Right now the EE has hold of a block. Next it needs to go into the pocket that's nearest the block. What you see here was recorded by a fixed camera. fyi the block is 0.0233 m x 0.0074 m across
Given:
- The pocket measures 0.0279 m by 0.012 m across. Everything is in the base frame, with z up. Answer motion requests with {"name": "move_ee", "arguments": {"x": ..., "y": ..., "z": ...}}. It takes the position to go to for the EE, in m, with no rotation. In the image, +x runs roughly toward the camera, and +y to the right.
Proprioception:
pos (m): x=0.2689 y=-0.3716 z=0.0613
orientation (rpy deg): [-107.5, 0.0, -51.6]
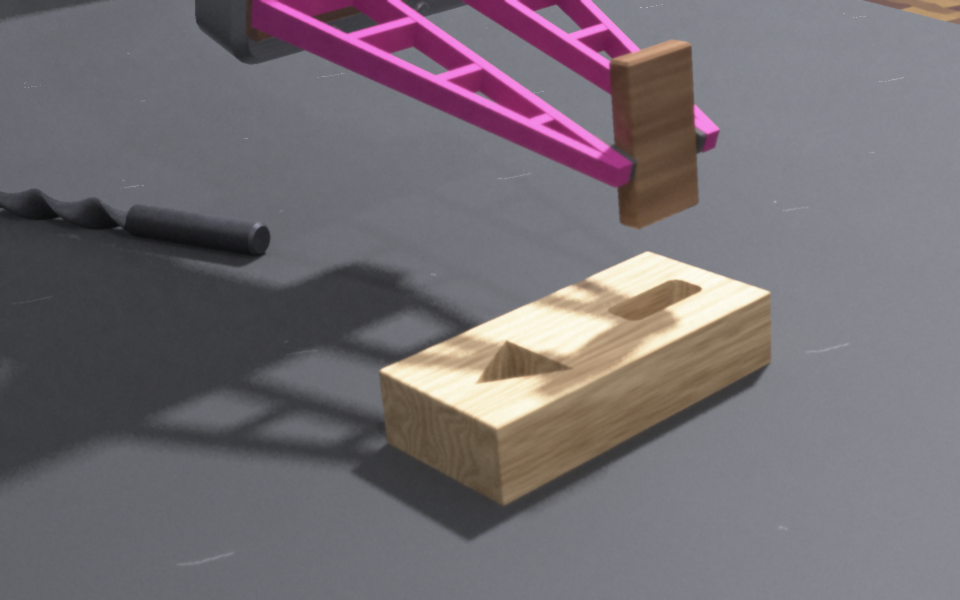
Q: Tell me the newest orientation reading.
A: [-107.5, 0.0, -51.6]

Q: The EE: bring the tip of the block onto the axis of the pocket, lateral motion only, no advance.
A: {"name": "move_ee", "arguments": {"x": 0.2699, "y": -0.3737, "z": 0.0613}}
